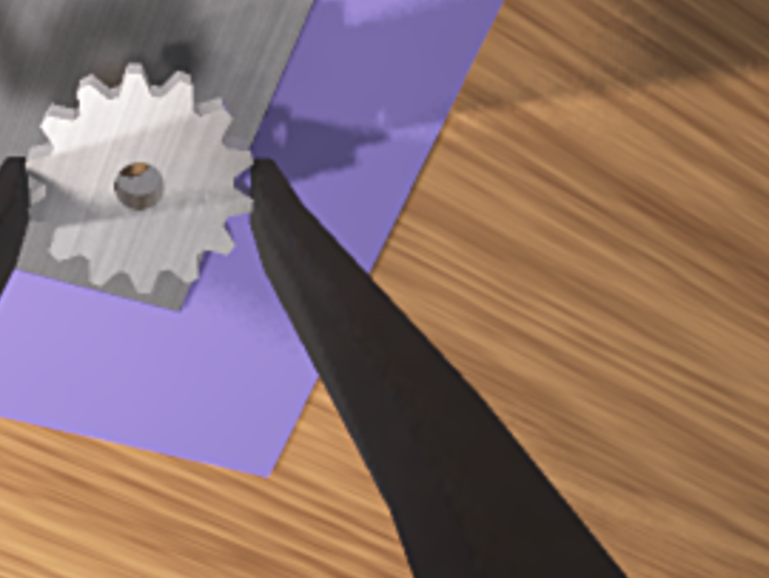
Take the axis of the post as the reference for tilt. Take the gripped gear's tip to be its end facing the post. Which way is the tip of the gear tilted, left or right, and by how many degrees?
Right, 5 degrees

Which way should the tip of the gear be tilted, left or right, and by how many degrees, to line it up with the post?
Left, 5 degrees

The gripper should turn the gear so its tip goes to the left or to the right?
So the tip goes to the left.

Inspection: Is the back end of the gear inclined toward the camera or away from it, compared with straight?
The back end is inclined 8° toward the camera.

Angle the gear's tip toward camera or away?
toward
